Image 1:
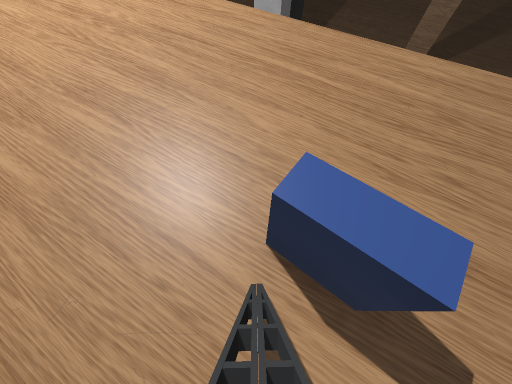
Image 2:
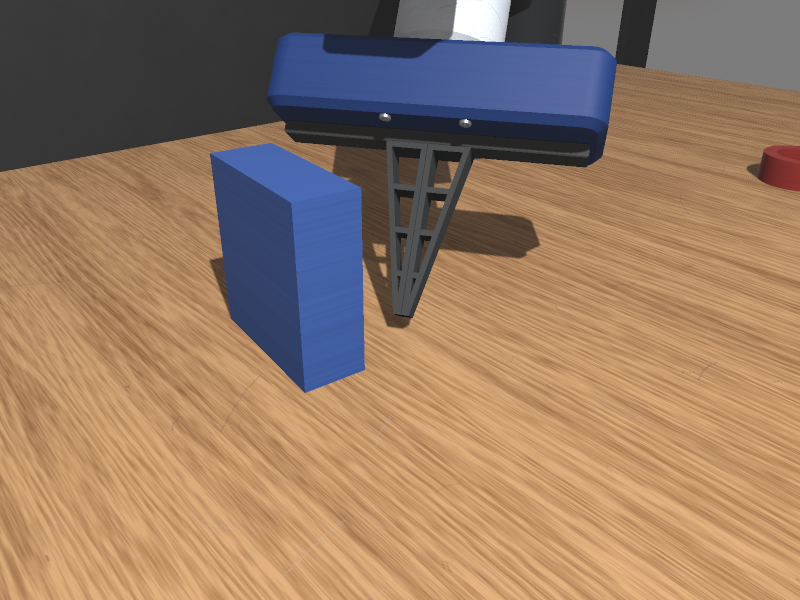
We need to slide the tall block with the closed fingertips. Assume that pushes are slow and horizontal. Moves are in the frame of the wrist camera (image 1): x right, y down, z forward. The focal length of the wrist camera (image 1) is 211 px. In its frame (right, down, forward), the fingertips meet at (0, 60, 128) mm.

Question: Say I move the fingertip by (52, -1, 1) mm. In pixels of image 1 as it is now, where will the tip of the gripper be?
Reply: (342, 287)

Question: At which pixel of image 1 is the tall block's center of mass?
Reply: (334, 243)

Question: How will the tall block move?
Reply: It slides, and turns counterclockwise by about 15° (seen from above).
